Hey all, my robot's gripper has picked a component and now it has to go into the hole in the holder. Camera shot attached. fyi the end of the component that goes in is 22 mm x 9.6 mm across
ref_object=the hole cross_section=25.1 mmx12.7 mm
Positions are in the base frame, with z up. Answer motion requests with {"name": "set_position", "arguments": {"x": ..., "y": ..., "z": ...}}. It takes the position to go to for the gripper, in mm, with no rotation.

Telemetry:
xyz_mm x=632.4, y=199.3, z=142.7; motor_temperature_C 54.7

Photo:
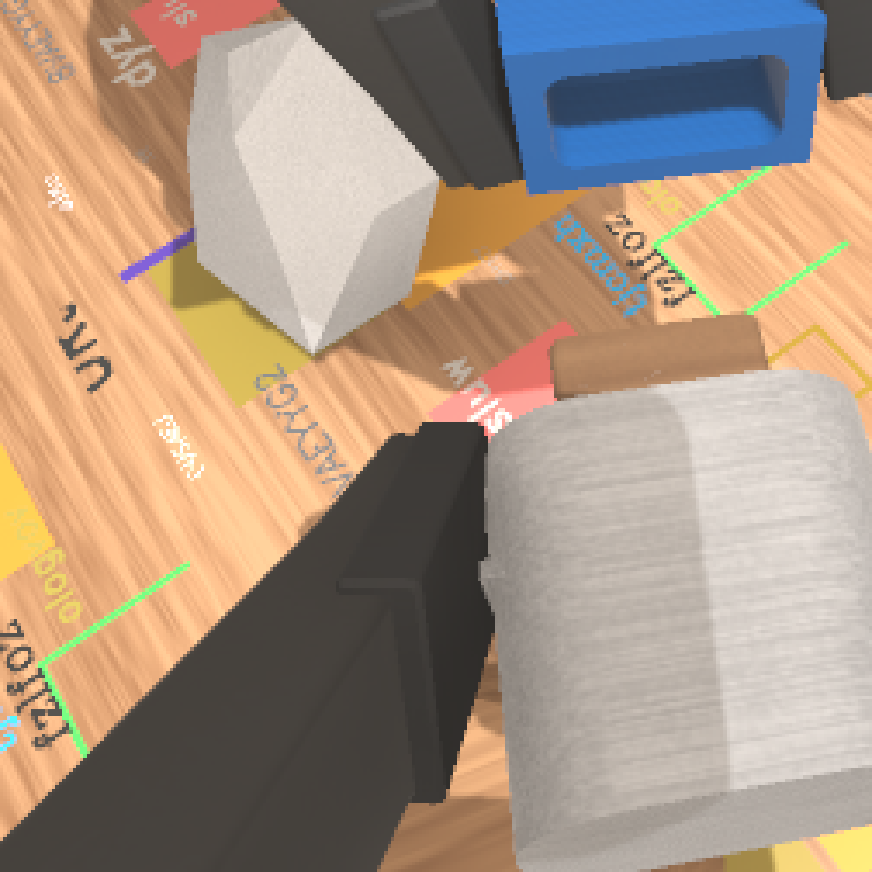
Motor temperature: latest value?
54.7 C

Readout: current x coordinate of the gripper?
632.4
